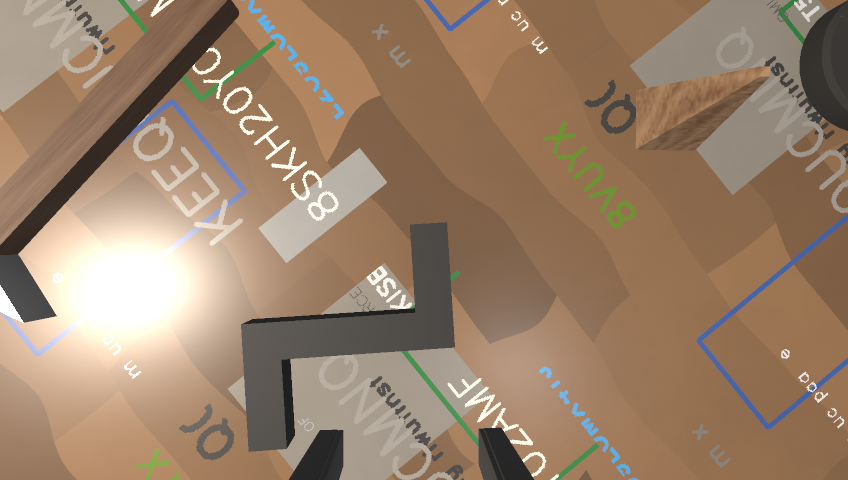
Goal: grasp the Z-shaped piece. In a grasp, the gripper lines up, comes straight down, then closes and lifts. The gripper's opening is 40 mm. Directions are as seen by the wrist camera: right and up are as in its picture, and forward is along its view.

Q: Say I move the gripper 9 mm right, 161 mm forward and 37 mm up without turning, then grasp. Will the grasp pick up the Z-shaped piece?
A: Yes.

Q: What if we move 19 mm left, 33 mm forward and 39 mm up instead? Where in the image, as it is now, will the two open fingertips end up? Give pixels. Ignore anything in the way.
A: (305, 301) and (415, 300)

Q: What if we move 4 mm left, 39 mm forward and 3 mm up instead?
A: (350, 394) and (455, 393)

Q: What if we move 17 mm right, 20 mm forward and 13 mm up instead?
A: (405, 382) and (522, 381)
